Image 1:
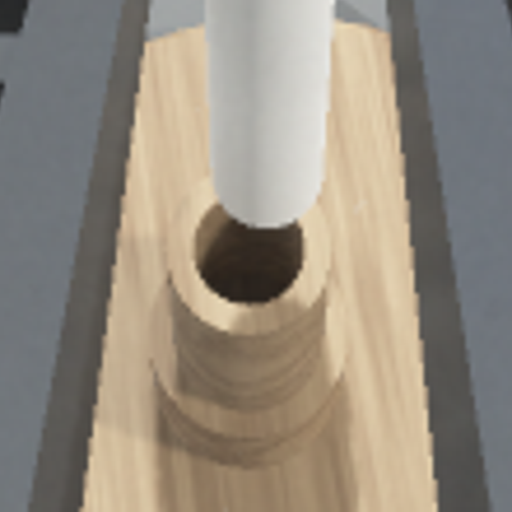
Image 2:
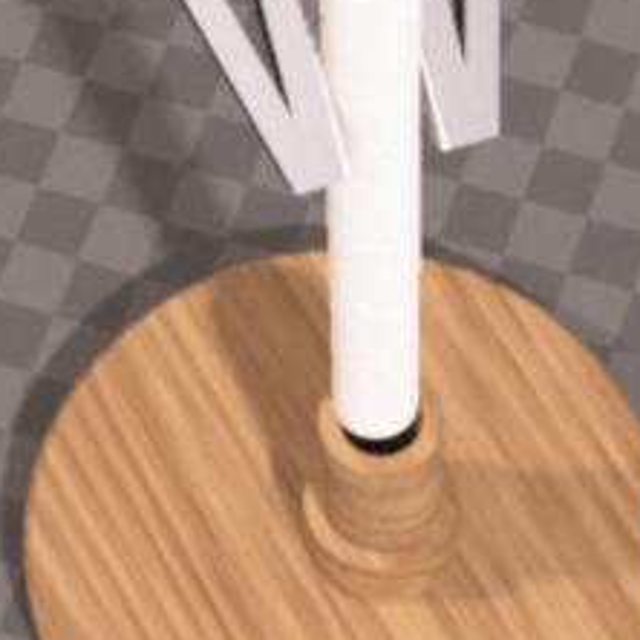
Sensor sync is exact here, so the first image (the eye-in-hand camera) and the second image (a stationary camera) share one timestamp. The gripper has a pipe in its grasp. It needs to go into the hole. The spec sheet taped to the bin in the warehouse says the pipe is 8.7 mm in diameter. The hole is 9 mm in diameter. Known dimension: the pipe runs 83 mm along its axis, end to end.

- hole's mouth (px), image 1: (248, 247)
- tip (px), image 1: (266, 171)
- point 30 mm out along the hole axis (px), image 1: (249, 87)
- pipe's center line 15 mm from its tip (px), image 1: (267, 88)
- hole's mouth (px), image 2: (381, 418)
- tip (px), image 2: (375, 400)
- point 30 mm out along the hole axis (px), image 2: (379, 281)
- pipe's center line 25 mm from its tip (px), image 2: (374, 282)
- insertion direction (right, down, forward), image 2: [0.03, 0.50, 0.87]
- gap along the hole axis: 10 mm
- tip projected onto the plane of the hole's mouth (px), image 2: (376, 441)
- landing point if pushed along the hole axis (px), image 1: (265, 218)
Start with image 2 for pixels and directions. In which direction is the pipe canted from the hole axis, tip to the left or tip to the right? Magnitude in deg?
left, 0.1 deg
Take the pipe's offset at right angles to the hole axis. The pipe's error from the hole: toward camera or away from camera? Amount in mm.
Toward camera, 3 mm.
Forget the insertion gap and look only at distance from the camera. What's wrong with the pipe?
Too close to the camera.
